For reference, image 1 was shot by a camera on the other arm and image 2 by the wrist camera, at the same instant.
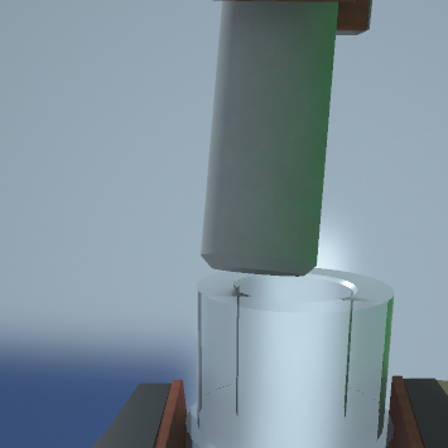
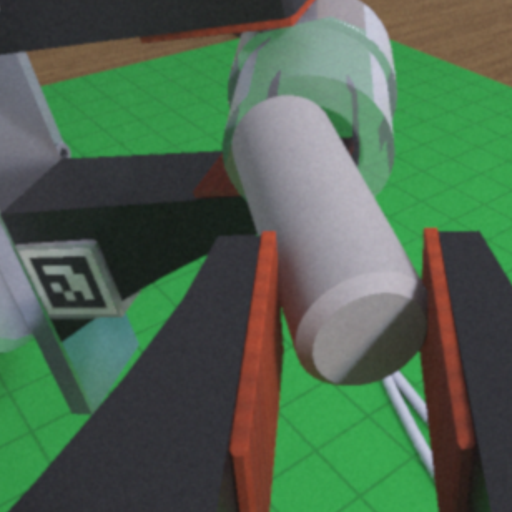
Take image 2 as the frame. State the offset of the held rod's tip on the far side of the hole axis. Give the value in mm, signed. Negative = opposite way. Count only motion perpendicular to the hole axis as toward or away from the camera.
-3

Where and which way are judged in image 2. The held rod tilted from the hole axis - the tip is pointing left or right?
left

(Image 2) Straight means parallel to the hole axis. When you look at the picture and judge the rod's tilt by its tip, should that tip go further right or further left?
The tip should go further right.
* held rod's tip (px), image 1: (258, 272)
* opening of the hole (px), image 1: (295, 285)
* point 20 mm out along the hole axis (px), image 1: (301, 114)
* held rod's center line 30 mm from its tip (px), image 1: (279, 16)
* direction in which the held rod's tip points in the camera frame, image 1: [-0.08, 1.00, -0.01]
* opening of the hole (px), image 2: (309, 153)
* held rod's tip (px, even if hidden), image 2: (281, 137)
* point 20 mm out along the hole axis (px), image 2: (303, 240)
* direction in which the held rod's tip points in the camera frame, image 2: [-0.31, -0.45, 0.84]
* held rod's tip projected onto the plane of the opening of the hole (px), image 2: (282, 129)
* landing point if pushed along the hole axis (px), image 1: (257, 290)

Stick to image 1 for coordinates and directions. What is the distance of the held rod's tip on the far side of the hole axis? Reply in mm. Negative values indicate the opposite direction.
-3

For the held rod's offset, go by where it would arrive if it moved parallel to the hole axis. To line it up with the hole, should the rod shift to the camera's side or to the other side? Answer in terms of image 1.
the other side

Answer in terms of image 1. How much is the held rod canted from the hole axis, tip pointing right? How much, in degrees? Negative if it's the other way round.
-3

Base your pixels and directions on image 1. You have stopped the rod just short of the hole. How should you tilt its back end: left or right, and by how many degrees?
Left, 3°
